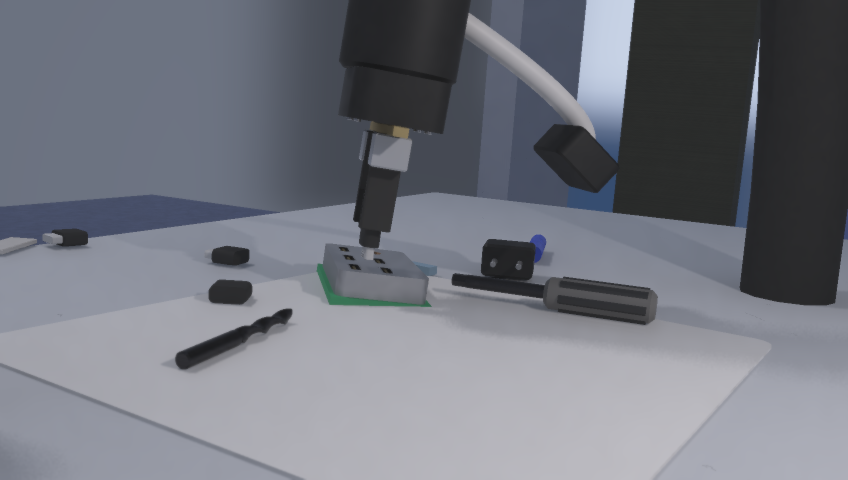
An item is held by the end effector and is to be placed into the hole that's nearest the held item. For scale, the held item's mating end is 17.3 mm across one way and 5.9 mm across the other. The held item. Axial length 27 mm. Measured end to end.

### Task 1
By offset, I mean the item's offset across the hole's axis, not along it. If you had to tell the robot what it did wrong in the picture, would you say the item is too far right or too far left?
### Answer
I'd say it's too far right.
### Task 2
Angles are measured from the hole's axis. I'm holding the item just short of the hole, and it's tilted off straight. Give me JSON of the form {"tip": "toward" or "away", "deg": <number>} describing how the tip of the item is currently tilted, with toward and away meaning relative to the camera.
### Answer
{"tip": "toward", "deg": 3}
